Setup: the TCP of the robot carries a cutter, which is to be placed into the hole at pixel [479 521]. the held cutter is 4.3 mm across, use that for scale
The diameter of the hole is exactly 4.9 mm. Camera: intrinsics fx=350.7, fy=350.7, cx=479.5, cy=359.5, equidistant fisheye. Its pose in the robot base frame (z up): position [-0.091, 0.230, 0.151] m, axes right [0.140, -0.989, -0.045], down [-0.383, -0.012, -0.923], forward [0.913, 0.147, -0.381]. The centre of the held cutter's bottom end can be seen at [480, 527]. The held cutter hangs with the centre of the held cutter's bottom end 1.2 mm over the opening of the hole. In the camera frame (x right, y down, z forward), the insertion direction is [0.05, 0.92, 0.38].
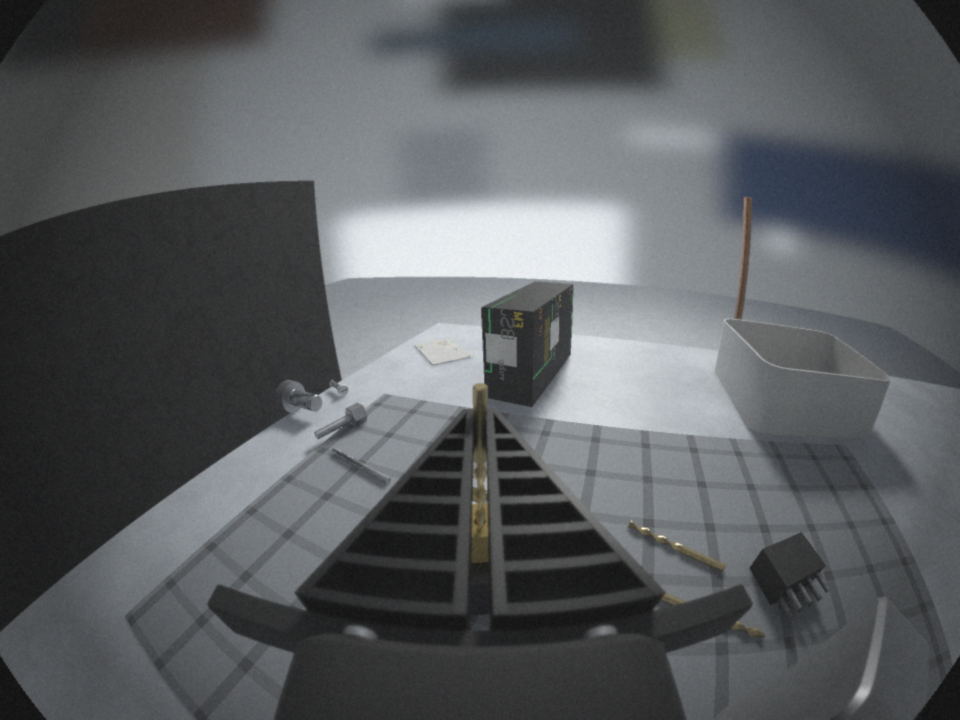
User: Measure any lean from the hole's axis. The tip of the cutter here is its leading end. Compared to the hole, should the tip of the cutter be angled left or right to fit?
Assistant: Right.
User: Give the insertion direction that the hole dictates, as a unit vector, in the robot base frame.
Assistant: [0.00, 0.00, -1.00]
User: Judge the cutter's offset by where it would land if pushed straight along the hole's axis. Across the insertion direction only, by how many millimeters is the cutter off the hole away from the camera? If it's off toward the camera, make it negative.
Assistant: -4.4 mm
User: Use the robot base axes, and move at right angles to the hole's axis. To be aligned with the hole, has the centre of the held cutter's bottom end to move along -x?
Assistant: No
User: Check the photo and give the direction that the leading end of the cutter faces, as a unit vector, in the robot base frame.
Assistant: [0.00, 0.04, -1.00]
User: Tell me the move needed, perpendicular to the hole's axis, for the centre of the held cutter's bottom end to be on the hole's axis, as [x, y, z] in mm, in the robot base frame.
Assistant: [4.4, 0.7, 0.0]
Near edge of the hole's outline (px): [480, 525]
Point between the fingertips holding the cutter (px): [480, 425]
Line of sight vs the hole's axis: 41°
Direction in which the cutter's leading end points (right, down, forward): [0.00, 0.92, 0.38]
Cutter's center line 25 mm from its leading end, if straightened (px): [476, 481]
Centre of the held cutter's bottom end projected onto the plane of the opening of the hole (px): [480, 529]
